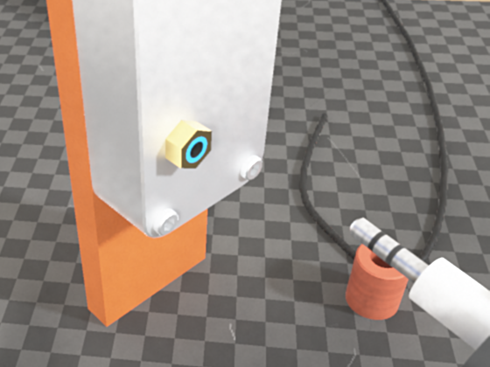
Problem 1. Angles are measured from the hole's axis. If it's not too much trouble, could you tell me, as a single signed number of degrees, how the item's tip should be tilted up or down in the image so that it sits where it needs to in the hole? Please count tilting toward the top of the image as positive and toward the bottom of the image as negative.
-5°
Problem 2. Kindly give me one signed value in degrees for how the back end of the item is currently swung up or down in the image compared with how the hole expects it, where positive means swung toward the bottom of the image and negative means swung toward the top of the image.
+5°
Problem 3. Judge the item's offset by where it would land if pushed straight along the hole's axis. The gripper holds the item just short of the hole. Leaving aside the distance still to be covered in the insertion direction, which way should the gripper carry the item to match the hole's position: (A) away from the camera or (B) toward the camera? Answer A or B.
A
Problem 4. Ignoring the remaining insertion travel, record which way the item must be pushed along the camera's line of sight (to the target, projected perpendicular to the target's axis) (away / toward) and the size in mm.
Away, 2 mm
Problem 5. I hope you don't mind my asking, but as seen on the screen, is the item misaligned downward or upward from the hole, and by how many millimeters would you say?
Upward, 4 mm
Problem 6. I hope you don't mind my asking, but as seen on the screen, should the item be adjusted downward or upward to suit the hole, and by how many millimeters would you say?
Downward, 4 mm
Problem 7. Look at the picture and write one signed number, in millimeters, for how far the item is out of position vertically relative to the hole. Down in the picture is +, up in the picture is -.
-4 mm
